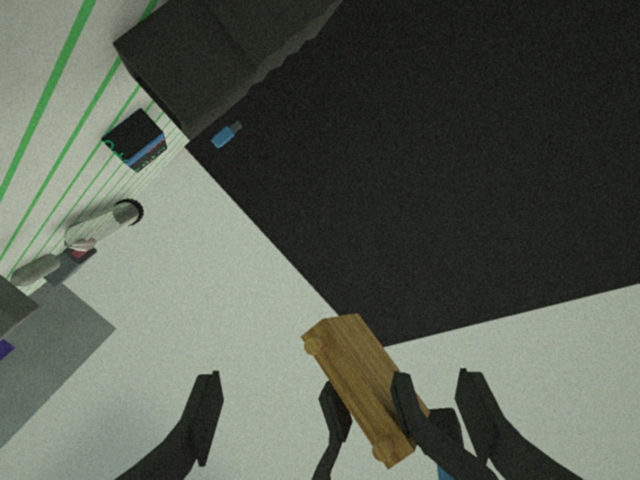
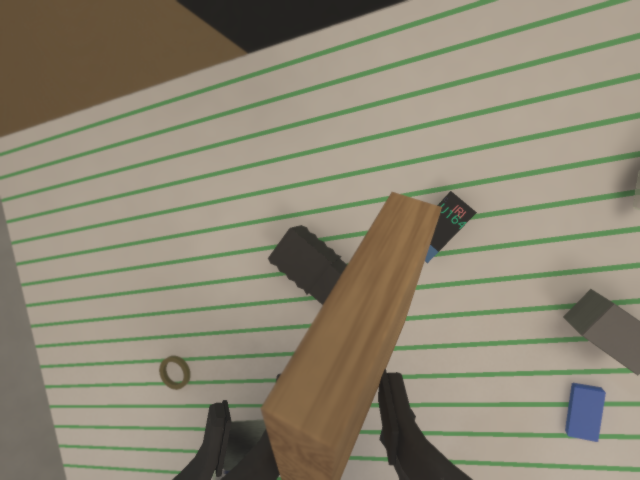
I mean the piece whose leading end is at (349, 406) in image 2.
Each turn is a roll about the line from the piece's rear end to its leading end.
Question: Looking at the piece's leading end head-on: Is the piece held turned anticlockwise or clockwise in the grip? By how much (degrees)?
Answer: Anticlockwise, 27.4°
